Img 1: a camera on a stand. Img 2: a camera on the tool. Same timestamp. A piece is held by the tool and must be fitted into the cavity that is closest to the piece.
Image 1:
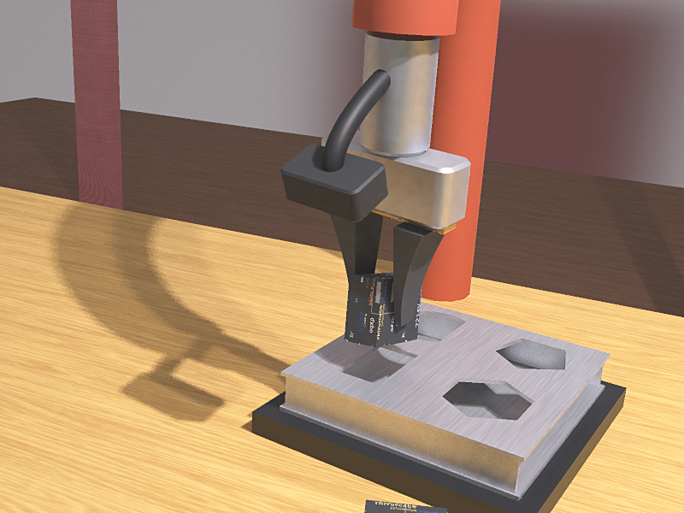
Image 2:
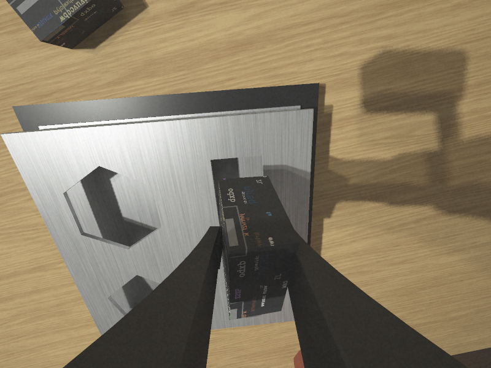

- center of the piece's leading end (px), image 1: (381, 340)
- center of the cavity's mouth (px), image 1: (379, 363)
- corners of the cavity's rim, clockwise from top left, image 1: (338, 371), (380, 343), (418, 355), (378, 384)
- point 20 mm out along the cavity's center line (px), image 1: (381, 338)
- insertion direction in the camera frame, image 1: [-0.06, 0.94, 0.32]
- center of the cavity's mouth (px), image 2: (240, 199)
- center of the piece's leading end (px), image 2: (242, 214)
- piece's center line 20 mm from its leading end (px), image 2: (248, 238)
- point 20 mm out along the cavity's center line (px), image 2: (241, 214)
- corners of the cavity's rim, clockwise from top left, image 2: (210, 159), (262, 155), (265, 233), (221, 238)
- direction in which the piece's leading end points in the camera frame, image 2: [-0.18, -0.57, 0.80]
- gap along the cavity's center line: 18 mm
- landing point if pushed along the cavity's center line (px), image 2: (240, 200)
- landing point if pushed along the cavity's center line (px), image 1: (379, 362)
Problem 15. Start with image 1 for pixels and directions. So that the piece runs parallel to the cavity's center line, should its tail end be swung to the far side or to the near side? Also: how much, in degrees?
14° to the near side
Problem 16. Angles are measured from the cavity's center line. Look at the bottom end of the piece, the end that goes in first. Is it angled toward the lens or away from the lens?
toward
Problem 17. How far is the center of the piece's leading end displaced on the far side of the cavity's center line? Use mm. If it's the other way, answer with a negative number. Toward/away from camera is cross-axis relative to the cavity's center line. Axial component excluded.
1
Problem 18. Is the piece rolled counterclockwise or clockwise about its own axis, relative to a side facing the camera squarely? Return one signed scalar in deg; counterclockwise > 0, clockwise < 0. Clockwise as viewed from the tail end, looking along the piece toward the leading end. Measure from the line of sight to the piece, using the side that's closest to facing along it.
-33
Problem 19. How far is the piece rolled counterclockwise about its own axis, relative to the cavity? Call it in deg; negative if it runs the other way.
-5
